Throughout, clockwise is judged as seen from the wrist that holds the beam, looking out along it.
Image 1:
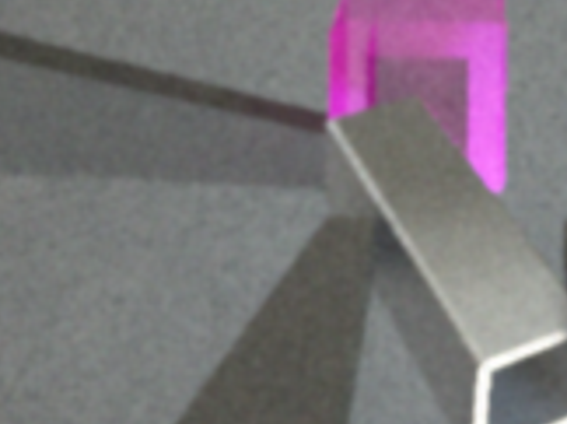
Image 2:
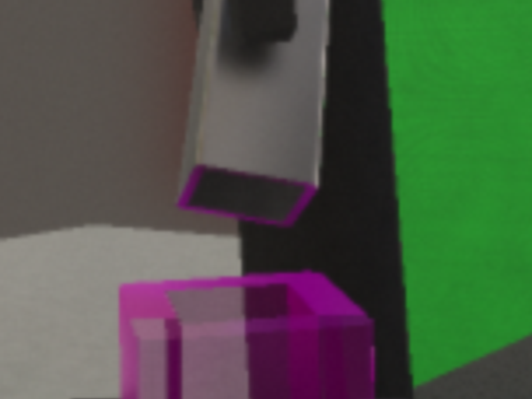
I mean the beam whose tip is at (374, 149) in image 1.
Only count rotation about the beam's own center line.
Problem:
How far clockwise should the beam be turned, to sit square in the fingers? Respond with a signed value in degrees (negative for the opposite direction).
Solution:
-3
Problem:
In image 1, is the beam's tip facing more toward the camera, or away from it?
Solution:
Away
